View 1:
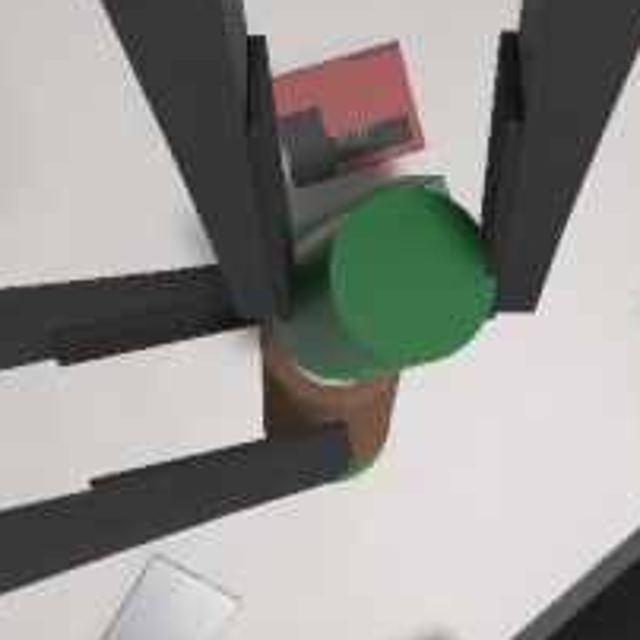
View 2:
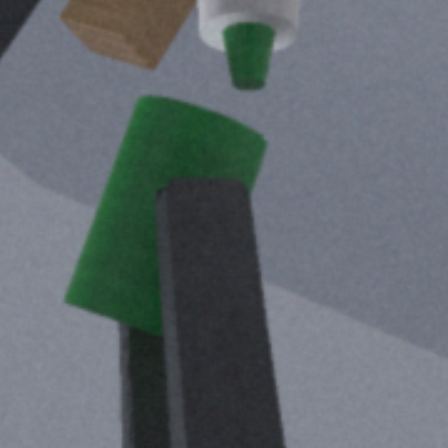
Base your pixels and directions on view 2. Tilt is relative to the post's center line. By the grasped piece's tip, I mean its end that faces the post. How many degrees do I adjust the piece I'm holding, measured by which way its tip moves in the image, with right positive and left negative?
-18.2°
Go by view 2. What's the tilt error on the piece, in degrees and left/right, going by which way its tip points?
18.2° right
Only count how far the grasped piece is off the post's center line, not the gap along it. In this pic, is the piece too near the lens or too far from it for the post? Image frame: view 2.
Too near
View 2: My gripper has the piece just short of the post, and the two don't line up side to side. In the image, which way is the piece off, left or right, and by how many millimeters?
Left, 6.2 mm
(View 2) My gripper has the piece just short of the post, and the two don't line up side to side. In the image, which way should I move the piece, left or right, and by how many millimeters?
Right, 6.2 mm
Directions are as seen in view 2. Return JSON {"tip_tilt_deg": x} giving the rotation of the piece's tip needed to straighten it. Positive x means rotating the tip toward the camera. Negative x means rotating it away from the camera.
{"tip_tilt_deg": -9.8}
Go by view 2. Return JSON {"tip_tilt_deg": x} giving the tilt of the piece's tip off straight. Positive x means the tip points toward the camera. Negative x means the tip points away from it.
{"tip_tilt_deg": 9.8}
